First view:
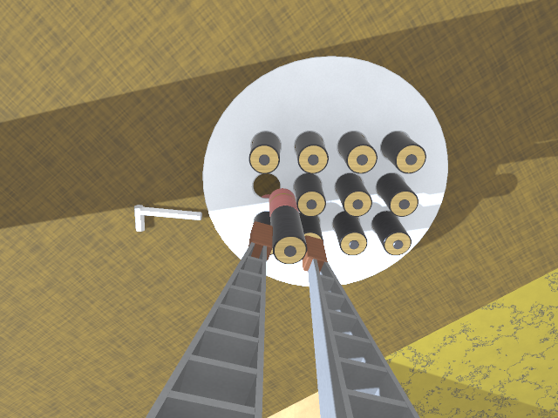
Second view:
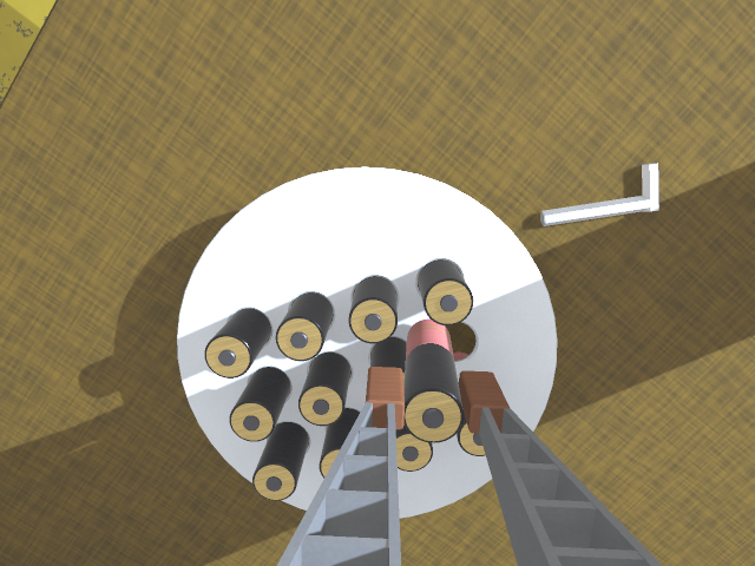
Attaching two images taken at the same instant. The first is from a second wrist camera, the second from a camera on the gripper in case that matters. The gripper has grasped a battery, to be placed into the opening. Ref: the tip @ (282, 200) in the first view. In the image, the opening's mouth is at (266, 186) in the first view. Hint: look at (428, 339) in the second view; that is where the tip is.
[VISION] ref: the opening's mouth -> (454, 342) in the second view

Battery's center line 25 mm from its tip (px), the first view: (285, 222)
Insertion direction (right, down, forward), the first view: [0.00, -0.42, 0.91]
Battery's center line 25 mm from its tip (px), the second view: (430, 371)
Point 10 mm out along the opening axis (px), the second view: (458, 354)
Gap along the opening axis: 5.4 mm
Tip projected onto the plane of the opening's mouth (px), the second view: (427, 333)
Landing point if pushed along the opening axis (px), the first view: (282, 196)
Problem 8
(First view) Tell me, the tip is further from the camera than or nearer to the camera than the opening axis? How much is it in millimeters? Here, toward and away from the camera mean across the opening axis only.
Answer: 5.4 mm further
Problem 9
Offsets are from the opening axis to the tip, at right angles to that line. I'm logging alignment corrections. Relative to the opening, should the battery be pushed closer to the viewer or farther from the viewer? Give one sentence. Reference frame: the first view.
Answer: It should be pushed closer to the viewer.
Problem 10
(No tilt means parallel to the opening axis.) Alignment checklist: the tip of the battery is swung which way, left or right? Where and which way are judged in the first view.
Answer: left
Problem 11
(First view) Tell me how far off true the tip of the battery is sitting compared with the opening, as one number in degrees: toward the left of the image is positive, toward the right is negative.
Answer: 3°
